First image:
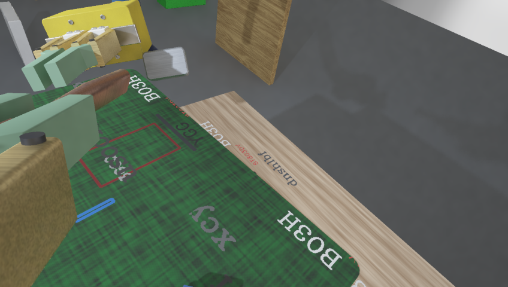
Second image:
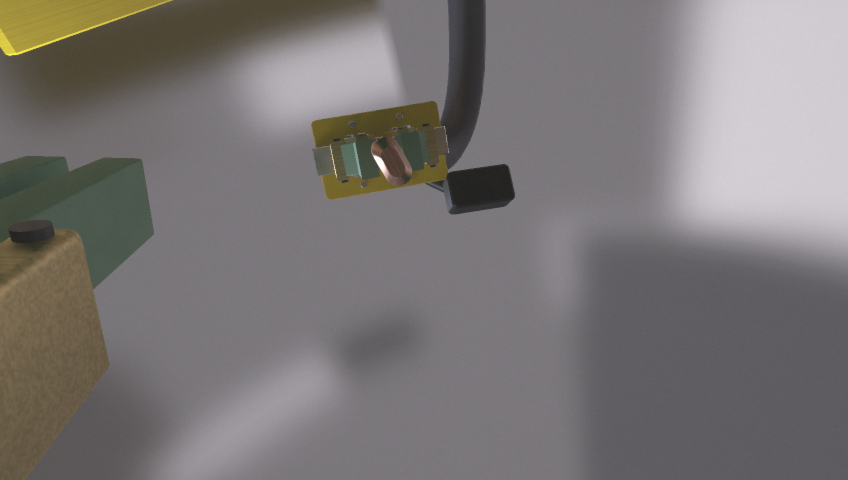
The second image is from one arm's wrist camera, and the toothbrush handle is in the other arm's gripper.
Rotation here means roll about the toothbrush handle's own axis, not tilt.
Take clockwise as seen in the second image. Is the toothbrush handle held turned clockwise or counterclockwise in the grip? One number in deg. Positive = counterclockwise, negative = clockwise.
19
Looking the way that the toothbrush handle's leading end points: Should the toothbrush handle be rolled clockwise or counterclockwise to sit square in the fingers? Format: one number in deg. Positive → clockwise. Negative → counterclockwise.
-19
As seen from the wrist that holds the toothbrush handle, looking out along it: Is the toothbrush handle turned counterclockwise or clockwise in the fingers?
clockwise
